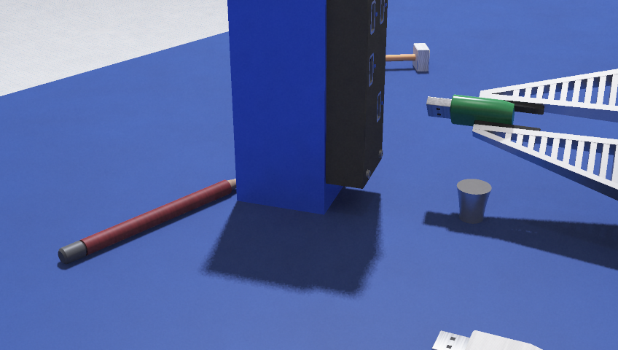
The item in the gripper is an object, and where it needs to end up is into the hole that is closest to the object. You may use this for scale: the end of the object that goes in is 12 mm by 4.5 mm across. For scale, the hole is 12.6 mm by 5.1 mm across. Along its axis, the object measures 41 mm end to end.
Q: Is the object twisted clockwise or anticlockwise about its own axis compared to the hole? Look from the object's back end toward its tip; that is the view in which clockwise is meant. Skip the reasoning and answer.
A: Anticlockwise
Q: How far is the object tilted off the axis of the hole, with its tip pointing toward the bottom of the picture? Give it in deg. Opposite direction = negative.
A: 0.0
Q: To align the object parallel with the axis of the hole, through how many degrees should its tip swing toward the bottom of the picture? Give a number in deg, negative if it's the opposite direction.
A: 0.0
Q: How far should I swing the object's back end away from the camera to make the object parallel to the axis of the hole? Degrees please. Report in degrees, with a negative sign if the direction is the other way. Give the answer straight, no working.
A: 0.0
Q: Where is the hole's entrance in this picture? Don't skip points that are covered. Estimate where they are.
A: (378, 106)
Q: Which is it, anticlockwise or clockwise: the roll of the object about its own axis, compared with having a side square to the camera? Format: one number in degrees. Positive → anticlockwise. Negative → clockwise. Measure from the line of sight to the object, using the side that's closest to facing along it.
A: -28.8
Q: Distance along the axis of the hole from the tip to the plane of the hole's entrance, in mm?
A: 23.0 mm
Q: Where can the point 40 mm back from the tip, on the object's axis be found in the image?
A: (511, 116)
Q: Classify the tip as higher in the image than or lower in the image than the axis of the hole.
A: Higher
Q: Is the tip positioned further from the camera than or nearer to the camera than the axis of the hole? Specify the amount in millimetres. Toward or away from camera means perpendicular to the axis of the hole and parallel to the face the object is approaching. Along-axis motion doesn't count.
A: Further, 6.1 mm
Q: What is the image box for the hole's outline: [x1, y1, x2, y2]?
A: [377, 92, 380, 120]
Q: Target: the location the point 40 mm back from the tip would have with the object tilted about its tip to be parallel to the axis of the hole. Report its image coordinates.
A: (511, 116)
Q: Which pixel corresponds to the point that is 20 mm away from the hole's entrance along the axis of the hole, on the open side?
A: (419, 111)
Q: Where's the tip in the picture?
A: (428, 106)
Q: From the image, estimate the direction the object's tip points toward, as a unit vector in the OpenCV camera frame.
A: [-0.95, -0.14, 0.29]
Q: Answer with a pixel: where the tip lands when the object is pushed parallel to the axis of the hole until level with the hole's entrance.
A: (382, 101)
